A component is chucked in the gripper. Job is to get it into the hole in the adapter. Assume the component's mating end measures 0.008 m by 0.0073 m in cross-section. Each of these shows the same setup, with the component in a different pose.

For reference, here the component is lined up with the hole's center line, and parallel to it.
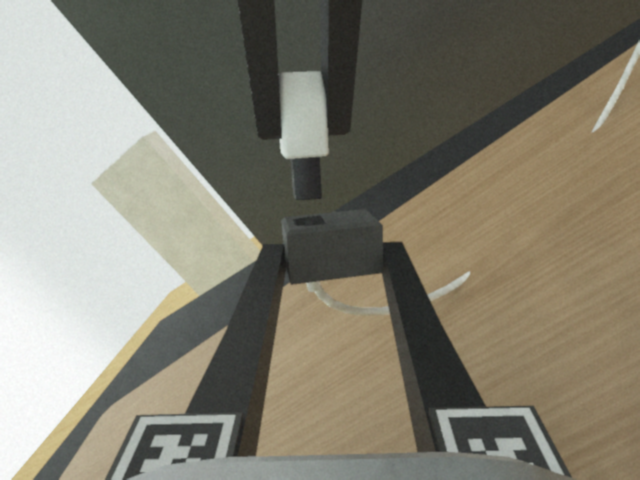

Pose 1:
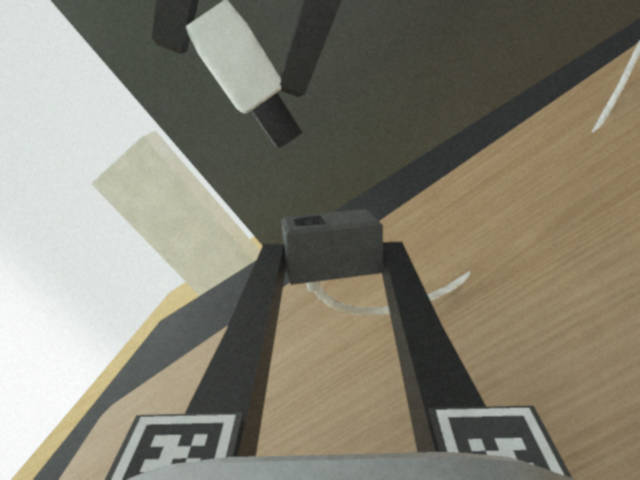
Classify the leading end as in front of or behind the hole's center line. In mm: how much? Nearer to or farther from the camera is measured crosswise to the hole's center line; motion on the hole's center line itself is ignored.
in front, 6.0 mm
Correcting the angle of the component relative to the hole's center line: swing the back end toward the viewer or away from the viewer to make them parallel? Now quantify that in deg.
away, 13 degrees
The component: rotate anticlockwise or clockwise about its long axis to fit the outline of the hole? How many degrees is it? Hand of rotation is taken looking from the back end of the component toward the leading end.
clockwise, 7 degrees
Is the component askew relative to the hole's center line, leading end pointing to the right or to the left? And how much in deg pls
right, 28 degrees
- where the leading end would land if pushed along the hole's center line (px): (294, 228)
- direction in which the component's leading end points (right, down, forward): [0.49, 0.71, 0.50]
